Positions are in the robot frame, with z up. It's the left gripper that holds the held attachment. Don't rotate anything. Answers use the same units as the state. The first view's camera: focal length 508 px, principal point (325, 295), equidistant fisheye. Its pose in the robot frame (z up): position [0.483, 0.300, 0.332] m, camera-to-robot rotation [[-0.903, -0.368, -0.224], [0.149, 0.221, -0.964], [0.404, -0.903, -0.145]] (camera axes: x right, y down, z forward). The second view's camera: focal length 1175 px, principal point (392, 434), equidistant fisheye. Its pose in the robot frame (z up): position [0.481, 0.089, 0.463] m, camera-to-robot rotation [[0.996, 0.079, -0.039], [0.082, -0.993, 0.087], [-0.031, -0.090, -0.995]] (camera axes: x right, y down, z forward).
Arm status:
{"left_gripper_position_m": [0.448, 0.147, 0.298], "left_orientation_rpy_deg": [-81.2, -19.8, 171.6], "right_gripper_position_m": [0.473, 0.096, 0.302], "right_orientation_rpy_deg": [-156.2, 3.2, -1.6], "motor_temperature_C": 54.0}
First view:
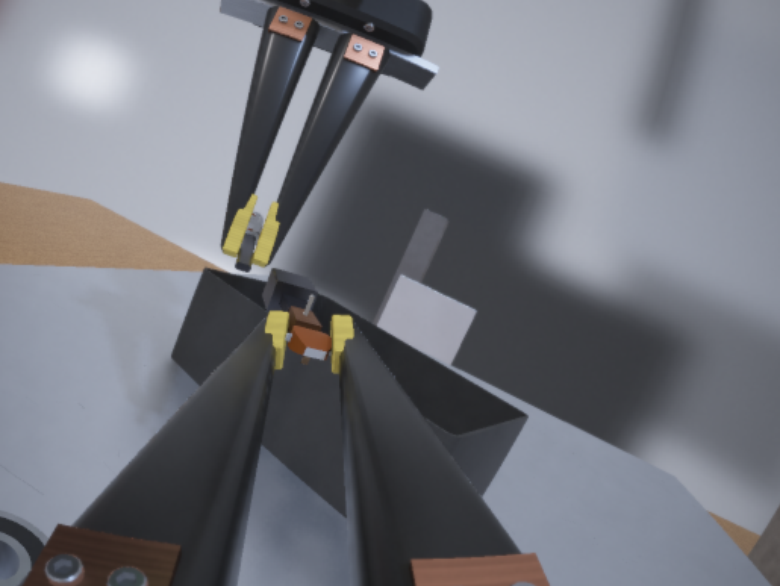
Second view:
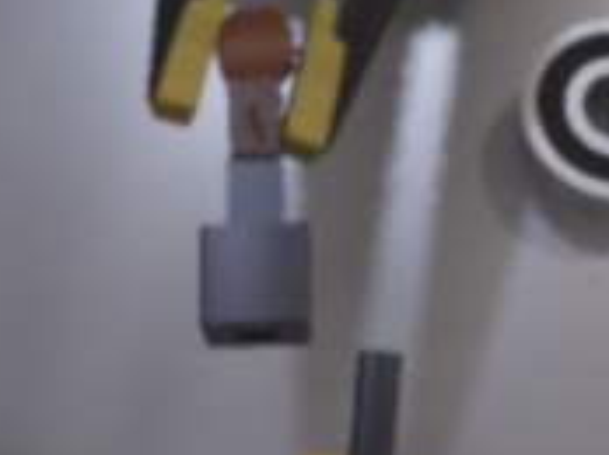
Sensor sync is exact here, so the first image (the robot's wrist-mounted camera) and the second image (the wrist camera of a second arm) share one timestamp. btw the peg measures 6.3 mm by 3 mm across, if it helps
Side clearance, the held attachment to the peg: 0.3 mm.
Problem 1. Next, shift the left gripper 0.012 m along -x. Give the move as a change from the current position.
[-0.012, 0.000, 0.000]
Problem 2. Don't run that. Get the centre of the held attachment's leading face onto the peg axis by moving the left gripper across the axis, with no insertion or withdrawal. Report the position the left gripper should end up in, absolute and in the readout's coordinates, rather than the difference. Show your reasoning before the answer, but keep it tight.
Now at [0.448, 0.147, 0.298]
Move by [0.018, 0.000, 0.000]
x: 0.448 + 0.018 = 0.466
y: 0.147 + 0.000 = 0.147
z: 0.298 + 0.000 = 0.298
Answer: [0.466, 0.147, 0.298]
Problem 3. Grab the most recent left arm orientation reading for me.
[-81.2, -19.8, 171.6]
